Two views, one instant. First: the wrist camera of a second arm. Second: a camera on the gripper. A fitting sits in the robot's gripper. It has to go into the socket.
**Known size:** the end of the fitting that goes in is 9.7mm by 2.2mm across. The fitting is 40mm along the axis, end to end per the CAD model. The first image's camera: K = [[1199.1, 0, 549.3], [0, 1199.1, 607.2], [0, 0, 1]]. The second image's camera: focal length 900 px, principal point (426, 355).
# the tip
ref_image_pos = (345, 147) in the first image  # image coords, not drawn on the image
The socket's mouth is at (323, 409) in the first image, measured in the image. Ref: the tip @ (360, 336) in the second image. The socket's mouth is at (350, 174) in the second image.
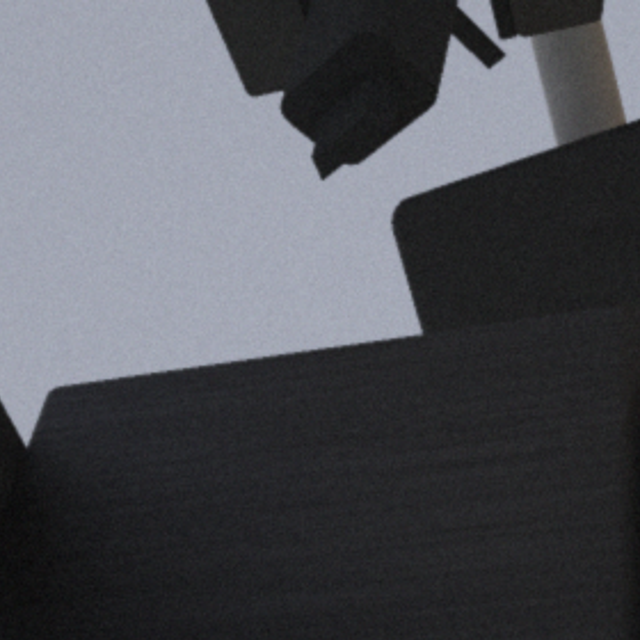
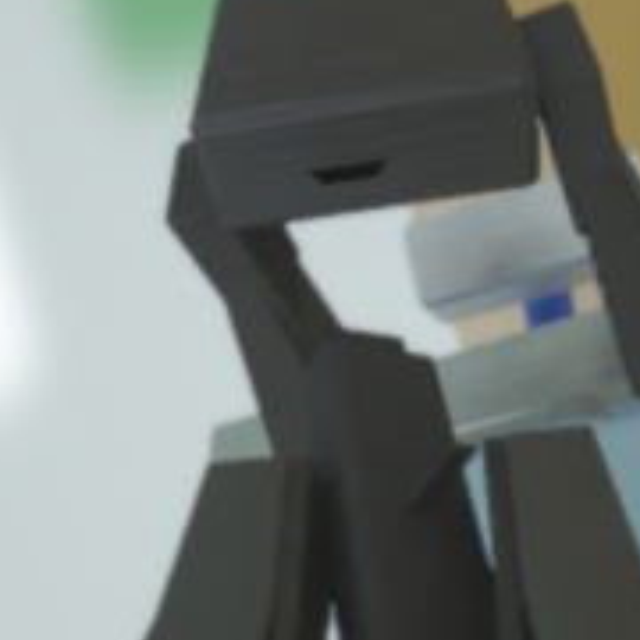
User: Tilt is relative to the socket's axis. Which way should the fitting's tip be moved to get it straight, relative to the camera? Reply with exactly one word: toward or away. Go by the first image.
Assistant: toward

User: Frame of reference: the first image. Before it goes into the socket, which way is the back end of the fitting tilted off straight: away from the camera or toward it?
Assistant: The back end is tilted 8.2° toward the camera.

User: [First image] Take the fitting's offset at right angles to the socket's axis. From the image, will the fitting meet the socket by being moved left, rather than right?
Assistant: No

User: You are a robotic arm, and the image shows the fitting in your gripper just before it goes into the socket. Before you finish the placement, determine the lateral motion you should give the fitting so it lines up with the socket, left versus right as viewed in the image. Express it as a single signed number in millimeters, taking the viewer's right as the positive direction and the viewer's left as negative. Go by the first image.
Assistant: +2.3 mm

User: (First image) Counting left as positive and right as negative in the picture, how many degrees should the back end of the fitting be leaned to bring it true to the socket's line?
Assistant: 2.1°

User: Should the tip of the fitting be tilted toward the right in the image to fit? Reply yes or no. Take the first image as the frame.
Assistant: yes

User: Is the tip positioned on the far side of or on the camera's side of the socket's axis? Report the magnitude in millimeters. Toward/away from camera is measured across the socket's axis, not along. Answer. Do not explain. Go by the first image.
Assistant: Camera's side, 3.6 mm

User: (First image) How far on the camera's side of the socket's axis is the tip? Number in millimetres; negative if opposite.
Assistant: 3.6

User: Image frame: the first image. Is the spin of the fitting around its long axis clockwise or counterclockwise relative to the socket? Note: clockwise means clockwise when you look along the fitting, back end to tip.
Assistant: Clockwise
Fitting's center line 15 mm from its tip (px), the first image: (376, 32)
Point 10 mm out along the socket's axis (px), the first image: (340, 319)
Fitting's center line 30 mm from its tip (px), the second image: (410, 577)
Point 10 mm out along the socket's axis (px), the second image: (352, 218)
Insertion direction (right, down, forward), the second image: [-0.09, -0.68, 0.73]
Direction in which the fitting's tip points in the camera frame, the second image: [-0.20, -0.74, 0.65]
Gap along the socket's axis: 26.8 mm
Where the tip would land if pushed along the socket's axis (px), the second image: (354, 202)
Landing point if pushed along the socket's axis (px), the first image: (299, 368)

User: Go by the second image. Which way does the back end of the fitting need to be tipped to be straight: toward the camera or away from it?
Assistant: The back end needs to be tipped toward the camera.
